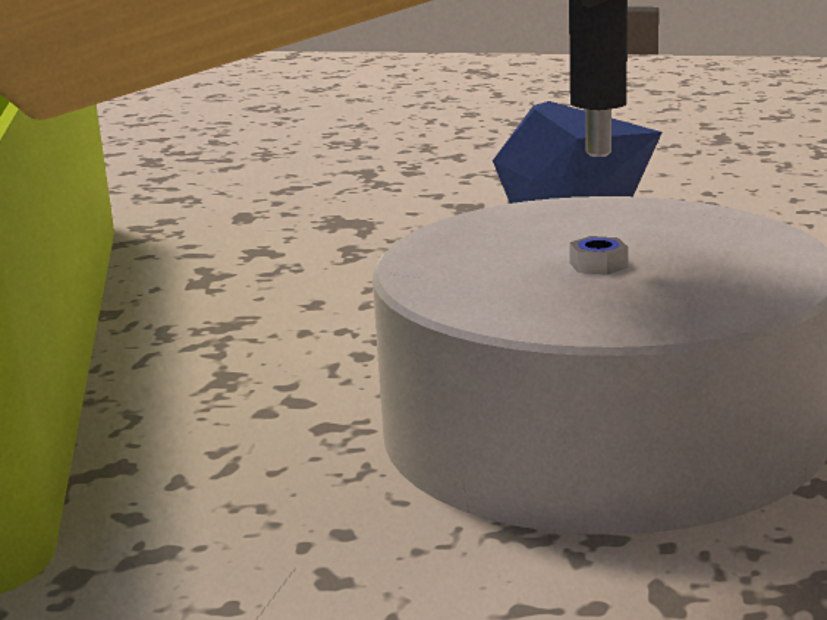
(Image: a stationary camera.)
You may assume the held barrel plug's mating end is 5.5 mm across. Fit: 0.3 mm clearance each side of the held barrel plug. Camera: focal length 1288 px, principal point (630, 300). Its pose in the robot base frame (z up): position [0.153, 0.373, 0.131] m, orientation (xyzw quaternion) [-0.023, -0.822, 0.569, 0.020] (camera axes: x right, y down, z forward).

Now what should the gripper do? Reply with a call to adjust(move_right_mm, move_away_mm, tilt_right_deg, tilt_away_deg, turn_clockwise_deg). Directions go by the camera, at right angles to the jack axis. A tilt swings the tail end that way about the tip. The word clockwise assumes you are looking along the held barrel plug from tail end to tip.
adjust(-0.1, 0.0, 0, 0, 0)
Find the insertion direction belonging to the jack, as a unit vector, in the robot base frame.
[0.00, 0.00, -1.00]
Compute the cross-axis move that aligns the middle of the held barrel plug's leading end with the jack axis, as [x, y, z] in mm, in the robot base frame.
[0.1, 0.0, 0.0]
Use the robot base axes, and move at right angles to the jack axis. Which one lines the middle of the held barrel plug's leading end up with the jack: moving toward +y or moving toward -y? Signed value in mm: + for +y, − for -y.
0
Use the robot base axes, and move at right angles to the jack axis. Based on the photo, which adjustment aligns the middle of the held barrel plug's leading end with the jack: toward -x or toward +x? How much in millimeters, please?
0 mm
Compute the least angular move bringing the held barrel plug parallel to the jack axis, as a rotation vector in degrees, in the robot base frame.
[0, 0, 0]
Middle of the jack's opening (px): (598, 244)
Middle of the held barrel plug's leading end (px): (598, 154)
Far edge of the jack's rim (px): (598, 240)
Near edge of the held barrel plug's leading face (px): (598, 157)
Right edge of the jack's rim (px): (612, 244)
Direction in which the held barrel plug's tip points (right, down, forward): [0.00, 0.94, 0.35]
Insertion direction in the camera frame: [-0.01, 0.94, 0.35]
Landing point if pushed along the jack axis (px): (599, 244)
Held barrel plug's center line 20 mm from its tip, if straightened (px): (598, 60)
